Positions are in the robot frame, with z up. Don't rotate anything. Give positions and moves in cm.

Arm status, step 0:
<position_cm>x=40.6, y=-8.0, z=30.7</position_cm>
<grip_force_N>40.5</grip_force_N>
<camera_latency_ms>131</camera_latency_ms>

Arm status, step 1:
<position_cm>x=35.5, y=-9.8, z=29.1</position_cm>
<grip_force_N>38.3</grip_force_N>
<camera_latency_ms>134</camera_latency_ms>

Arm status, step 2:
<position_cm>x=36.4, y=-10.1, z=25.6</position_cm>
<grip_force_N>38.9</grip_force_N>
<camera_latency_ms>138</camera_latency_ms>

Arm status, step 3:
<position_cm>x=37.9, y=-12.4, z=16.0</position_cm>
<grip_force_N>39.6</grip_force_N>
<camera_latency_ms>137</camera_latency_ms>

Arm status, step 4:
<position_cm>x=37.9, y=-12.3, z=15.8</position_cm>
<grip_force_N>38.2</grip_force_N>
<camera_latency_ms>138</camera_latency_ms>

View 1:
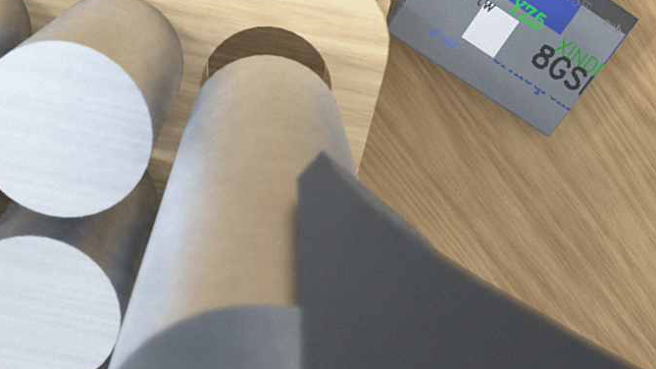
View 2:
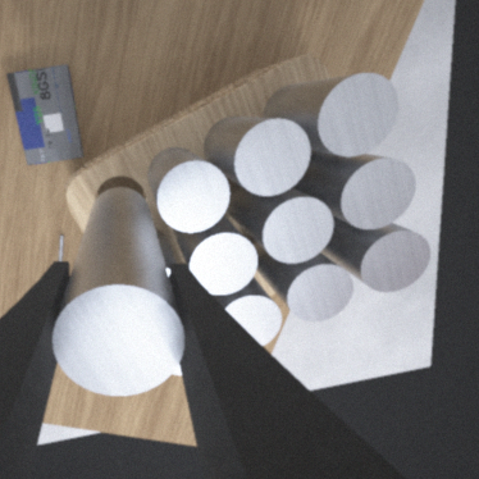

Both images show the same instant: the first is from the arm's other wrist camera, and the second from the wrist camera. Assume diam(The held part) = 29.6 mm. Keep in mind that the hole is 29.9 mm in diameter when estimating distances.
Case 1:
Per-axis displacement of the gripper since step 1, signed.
x=2.4, y=-2.5, z=-13.3
